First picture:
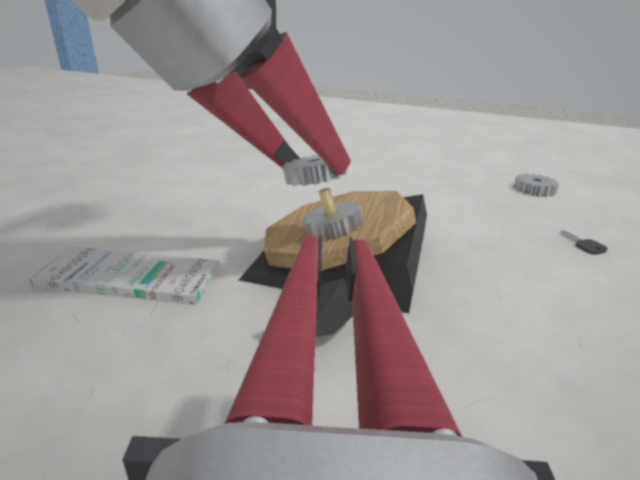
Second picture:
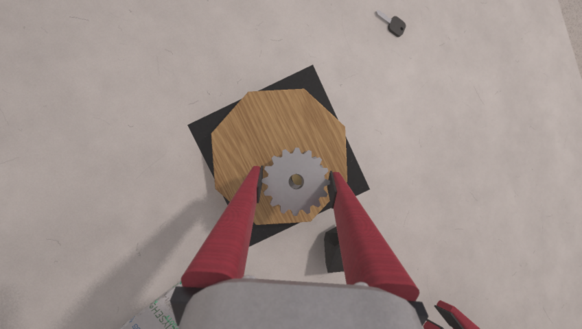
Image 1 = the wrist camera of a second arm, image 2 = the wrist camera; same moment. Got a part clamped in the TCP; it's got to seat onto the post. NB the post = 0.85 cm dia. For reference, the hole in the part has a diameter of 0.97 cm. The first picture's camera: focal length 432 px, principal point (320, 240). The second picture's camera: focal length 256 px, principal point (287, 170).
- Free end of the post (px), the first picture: (324, 189)
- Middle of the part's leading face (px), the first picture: (316, 177)
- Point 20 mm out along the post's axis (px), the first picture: (316, 161)
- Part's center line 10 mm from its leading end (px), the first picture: (314, 162)
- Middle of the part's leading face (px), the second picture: (294, 181)
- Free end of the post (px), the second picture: (298, 179)
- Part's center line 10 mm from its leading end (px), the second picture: (296, 181)
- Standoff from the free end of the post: 9.3 mm
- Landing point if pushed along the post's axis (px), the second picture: (293, 179)
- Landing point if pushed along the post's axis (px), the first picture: (320, 190)
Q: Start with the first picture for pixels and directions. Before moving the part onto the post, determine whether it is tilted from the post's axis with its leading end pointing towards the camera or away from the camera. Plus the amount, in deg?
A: 2° towards
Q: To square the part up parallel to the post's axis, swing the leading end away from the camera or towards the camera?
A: Away
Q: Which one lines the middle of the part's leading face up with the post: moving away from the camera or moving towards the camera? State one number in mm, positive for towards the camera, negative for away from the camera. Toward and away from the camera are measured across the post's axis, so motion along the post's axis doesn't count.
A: 2.1
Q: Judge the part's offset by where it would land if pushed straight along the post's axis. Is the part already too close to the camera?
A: No
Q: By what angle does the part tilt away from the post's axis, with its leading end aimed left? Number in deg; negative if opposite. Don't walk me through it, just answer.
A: 6
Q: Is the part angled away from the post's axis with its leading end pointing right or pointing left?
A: Left
